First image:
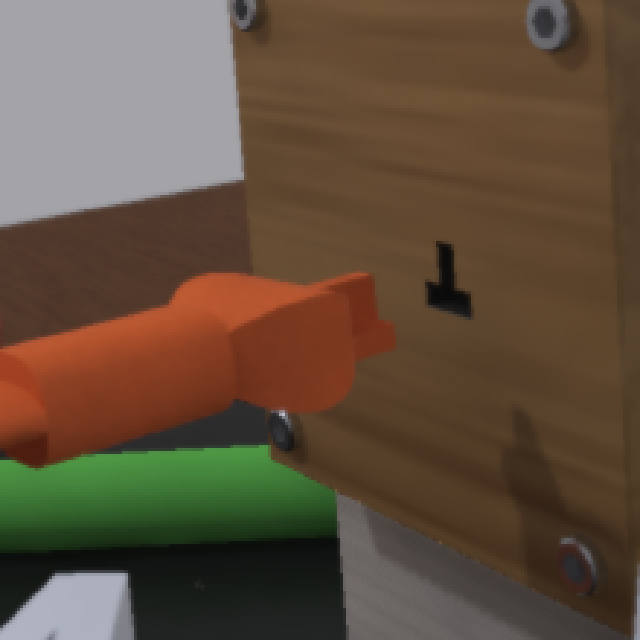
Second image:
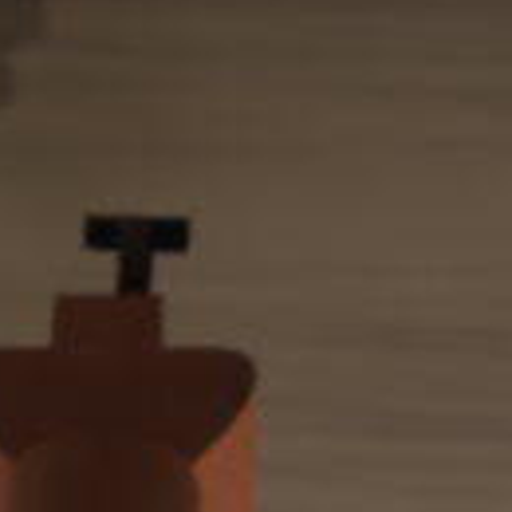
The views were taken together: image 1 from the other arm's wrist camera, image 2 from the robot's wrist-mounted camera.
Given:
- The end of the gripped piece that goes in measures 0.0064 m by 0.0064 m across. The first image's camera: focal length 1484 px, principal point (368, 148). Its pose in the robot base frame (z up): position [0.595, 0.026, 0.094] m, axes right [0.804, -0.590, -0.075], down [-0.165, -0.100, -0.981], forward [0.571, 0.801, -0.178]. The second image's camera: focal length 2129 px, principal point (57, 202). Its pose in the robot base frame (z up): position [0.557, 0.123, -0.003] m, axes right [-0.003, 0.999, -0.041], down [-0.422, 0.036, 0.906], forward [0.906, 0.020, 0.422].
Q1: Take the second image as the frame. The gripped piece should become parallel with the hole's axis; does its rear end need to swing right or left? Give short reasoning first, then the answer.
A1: Tip at (109, 338)
10 mm back along its center line: (105, 428)
If it were straight, that would be at (114, 426)
The difference has a component of 8.4 px left
At about 18.28 px/mm, that's 8.4 / 18.28 = 0.5 mm
Its rear end leans asin(0.5 / 10) = 3° that way, so its tip points right
Answer: Right

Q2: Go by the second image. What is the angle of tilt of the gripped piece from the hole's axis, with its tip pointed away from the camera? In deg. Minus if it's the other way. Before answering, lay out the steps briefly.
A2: If it were straight, the gripped piece would be seen about 29° from end-on
It's seen about 29° from end-on
Its rear end leans 29 - 29 = 0°
Answer: 0

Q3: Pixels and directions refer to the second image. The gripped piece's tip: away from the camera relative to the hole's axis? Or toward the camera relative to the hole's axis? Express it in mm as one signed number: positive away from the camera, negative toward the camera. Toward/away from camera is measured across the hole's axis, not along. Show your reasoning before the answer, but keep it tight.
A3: The second image: tip at (109, 338), hole at (135, 263)
The first image: tip at (370, 308), hole at (447, 278)
Let g be the gap along the axis, d the offset away from the second image's camera, and s the offset to the right in the second image
s ≈ -1.9 mm
In the second image it looks 4.3 mm out along the axis: 0.45 g + 0.89 d + 0.01 s = 4.3
In the first image it looks 7.1 mm out along the axis: 0.8 g - 0.13 d + 0.58 s = 7.1
Solving: g = 10.2 mm, d = -0.3 mm
Answer: -0.3
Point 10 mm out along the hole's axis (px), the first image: (360, 302)
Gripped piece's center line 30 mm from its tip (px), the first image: (62, 395)
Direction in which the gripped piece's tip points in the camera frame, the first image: [0.78, -0.16, 0.61]
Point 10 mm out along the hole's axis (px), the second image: (141, 339)
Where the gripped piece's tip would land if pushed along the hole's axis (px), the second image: (105, 261)
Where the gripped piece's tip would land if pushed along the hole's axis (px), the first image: (460, 282)

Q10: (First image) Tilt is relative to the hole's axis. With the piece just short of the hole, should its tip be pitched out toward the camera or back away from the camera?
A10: Out toward the camera

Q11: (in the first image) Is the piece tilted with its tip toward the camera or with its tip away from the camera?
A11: It's tilted 3° with its tip away from the camera.

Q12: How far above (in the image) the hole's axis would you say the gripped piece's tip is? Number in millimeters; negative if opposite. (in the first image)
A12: -0.7

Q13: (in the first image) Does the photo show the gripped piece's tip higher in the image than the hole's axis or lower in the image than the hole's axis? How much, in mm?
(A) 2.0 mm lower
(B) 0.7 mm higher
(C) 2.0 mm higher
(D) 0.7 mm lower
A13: D
